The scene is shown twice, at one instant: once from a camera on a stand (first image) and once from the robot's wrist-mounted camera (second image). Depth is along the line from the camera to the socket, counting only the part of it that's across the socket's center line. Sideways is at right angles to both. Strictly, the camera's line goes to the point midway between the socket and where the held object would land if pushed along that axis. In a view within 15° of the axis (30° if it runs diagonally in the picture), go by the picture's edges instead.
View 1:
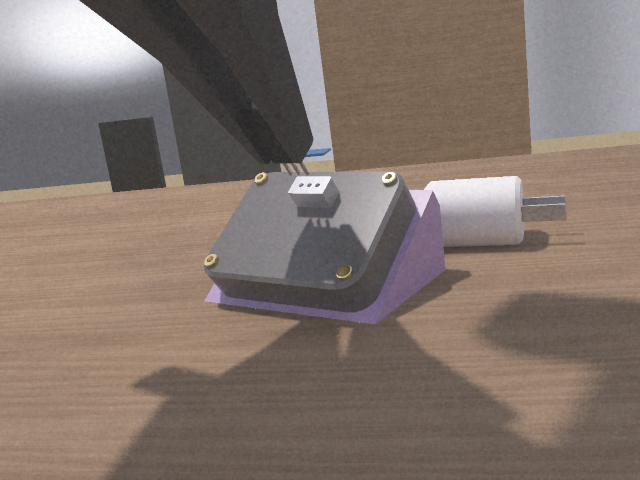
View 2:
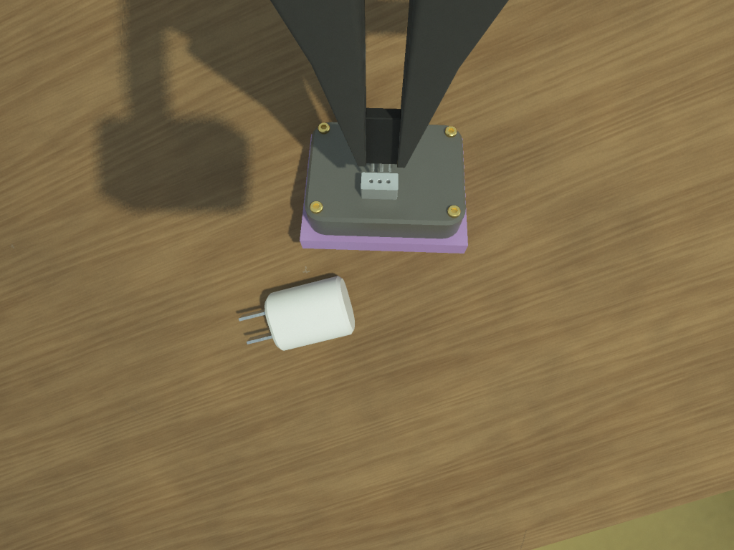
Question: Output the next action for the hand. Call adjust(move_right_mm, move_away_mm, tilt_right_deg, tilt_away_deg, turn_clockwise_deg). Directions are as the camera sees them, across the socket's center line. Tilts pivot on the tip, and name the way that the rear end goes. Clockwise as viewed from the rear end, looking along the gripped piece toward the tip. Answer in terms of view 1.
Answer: adjust(0.9, 0.1, 0, 0, 0)
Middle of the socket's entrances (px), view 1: (309, 184)
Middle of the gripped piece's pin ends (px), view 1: (299, 174)
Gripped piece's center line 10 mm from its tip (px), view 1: (286, 153)
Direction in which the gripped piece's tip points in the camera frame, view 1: [0.41, 0.65, 0.65]
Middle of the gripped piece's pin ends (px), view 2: (381, 170)
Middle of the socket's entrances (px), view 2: (379, 181)
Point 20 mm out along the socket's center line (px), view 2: (380, 149)
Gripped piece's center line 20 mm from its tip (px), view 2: (382, 136)
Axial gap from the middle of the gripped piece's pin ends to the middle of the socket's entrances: 6.3 mm
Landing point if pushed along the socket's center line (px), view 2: (381, 179)
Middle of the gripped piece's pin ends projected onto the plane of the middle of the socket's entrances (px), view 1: (307, 186)
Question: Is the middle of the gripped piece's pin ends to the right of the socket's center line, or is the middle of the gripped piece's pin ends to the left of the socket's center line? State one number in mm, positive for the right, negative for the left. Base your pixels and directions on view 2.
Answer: +0.6
